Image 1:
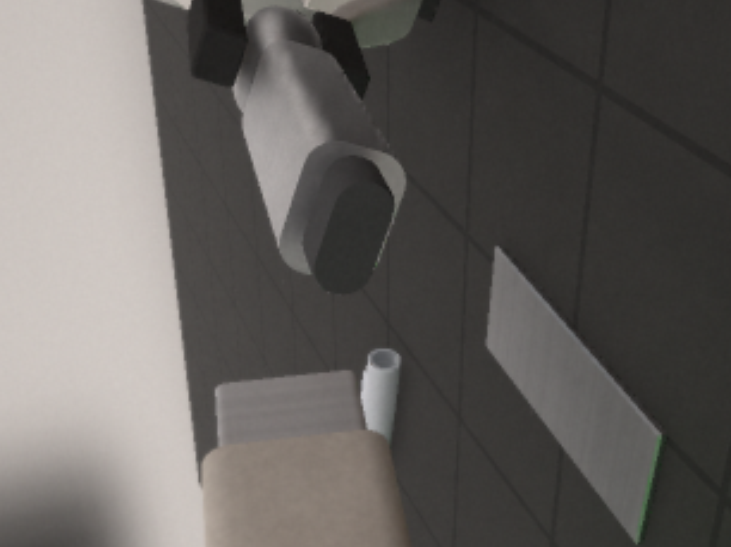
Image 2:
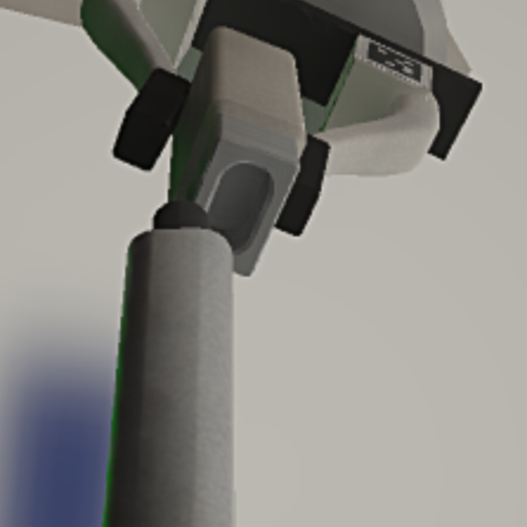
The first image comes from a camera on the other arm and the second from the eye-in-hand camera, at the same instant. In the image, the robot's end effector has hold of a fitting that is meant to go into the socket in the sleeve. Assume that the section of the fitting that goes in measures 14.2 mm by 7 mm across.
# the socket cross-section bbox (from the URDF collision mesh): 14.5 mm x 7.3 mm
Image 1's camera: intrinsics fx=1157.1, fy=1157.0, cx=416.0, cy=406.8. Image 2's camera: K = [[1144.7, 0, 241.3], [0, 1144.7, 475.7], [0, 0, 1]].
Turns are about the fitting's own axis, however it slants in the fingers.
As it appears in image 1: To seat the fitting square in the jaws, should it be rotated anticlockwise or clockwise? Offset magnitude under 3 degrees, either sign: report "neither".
neither
